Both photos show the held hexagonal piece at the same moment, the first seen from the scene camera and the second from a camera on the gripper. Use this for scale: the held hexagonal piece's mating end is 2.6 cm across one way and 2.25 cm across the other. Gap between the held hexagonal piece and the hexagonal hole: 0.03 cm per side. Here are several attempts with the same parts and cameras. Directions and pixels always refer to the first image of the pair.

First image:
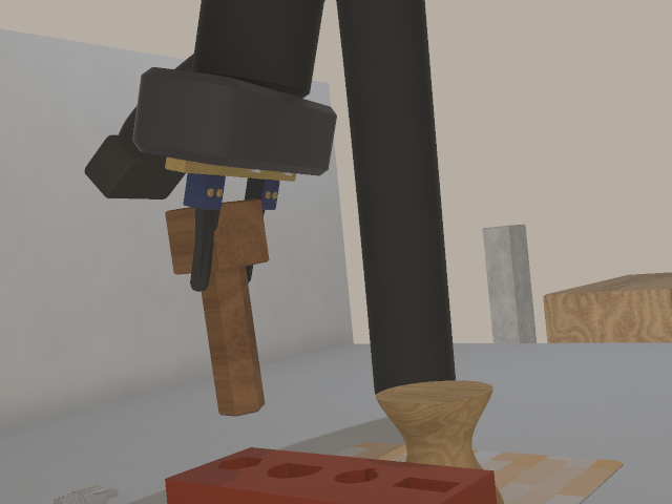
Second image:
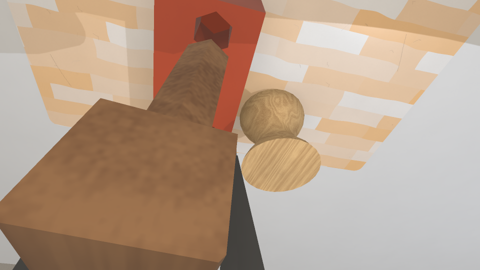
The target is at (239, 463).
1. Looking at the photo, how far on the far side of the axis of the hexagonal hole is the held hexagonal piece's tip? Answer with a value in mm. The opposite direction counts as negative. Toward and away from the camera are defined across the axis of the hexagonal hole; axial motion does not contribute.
-4.2
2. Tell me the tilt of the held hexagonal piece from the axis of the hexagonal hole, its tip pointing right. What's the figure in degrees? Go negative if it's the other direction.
3

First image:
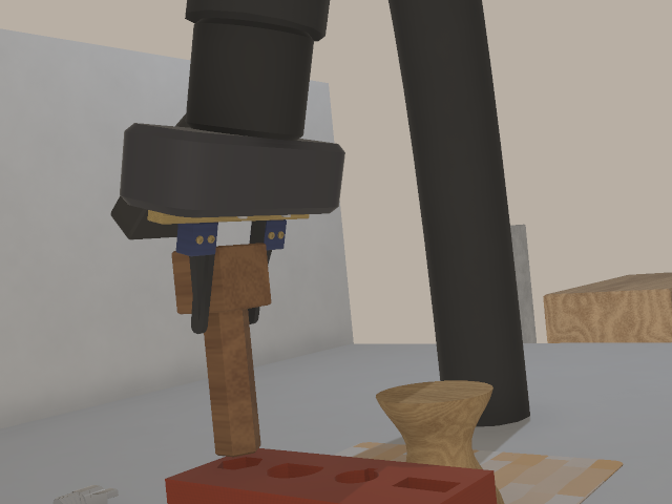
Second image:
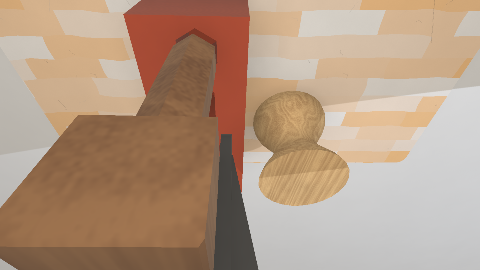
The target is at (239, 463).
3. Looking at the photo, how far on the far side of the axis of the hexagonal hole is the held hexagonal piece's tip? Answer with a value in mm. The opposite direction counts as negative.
0.0
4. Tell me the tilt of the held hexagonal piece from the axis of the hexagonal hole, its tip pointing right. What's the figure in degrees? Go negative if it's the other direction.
0

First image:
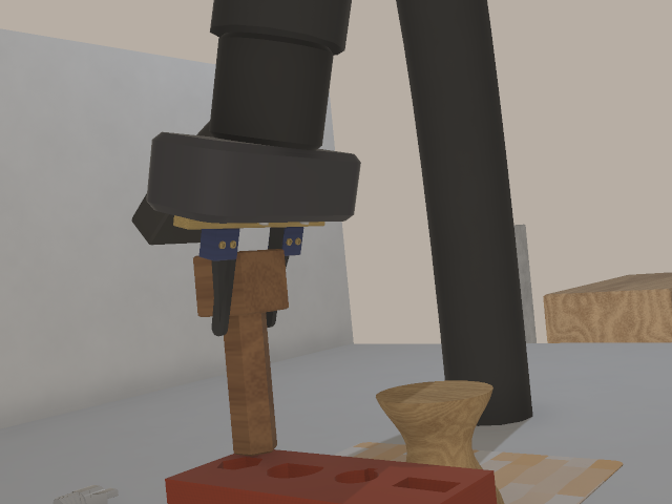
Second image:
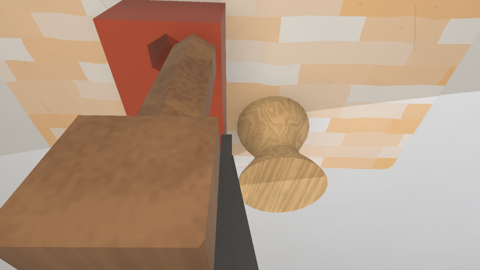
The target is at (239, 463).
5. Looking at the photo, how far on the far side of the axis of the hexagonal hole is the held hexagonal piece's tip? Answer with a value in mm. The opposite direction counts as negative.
12.5
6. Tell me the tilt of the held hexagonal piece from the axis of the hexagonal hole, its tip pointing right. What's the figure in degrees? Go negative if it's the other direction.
-1

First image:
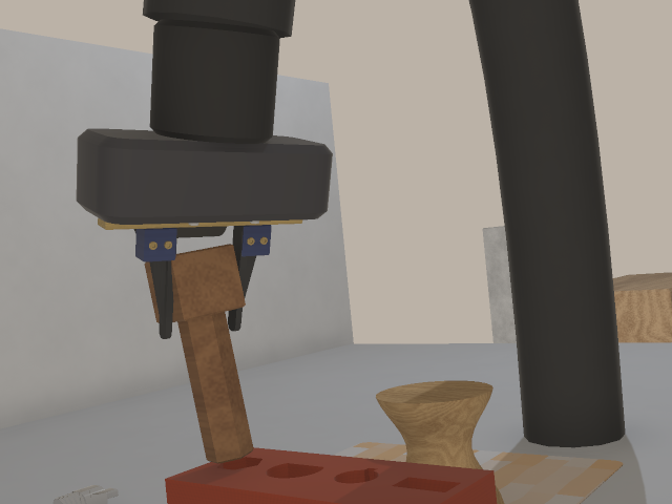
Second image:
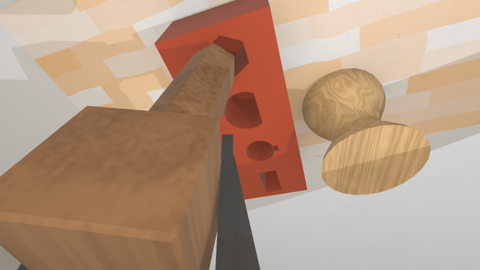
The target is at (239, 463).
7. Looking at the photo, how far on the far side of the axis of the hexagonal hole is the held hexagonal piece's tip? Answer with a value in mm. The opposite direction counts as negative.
-5.0
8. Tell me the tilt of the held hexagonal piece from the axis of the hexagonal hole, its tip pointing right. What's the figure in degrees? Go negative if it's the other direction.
6
